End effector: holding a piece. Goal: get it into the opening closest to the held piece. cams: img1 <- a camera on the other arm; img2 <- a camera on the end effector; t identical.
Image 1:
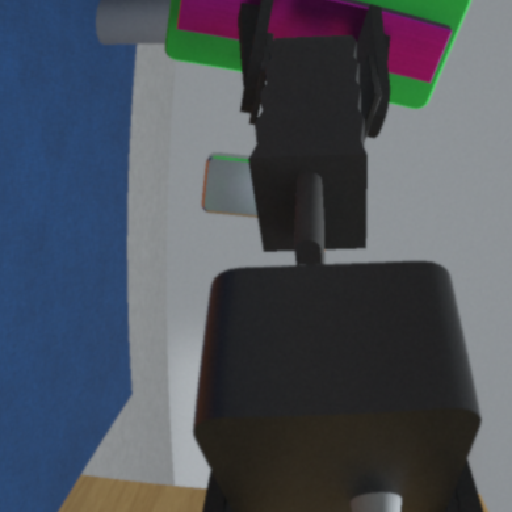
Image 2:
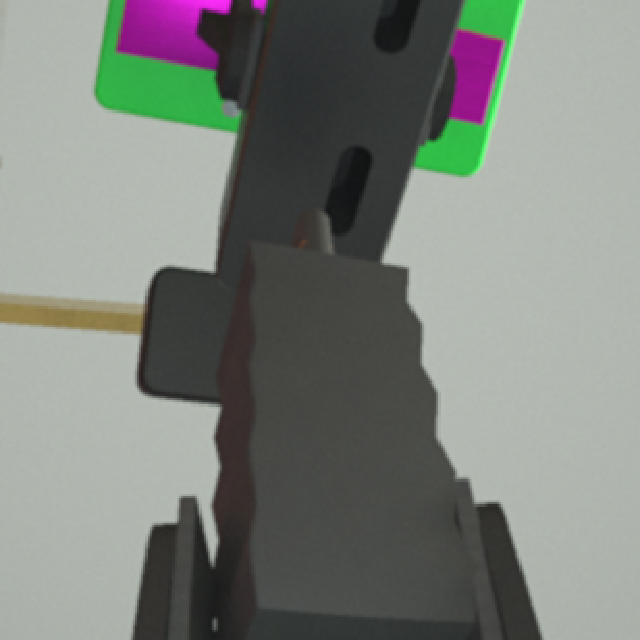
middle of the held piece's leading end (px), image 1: (309, 273)
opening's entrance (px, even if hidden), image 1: (365, 373)
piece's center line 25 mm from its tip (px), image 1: (311, 191)
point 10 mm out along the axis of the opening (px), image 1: (361, 327)
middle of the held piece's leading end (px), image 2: (303, 253)
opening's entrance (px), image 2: (346, 192)
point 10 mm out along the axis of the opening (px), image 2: (350, 219)
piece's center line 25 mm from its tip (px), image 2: (310, 348)
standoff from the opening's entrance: 23.2 mm
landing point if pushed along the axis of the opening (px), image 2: (299, 186)
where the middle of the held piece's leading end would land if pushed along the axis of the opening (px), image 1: (311, 373)
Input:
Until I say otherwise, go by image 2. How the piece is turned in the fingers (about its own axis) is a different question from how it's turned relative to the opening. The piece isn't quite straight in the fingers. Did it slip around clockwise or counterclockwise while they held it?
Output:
It slipped around clockwise, 17 degrees.
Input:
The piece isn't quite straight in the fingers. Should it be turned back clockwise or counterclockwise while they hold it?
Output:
It should be turned back counterclockwise, 17 degrees.
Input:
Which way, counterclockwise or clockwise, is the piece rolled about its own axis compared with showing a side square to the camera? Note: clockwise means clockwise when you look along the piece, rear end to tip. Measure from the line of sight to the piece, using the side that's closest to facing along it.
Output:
clockwise
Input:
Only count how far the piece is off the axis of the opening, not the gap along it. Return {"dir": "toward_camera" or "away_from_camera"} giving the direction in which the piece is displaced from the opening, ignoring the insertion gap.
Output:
{"dir": "toward_camera"}
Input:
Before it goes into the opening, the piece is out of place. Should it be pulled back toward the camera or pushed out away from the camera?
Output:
Pushed out
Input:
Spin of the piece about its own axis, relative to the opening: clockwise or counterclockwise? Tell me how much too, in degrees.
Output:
1 degree clockwise
